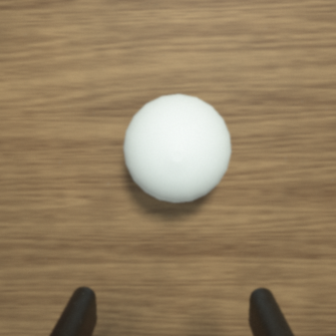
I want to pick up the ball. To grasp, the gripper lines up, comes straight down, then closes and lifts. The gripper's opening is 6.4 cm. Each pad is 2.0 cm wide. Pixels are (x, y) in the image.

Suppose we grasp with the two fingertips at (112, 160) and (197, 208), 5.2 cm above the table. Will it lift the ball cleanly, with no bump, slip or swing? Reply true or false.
false
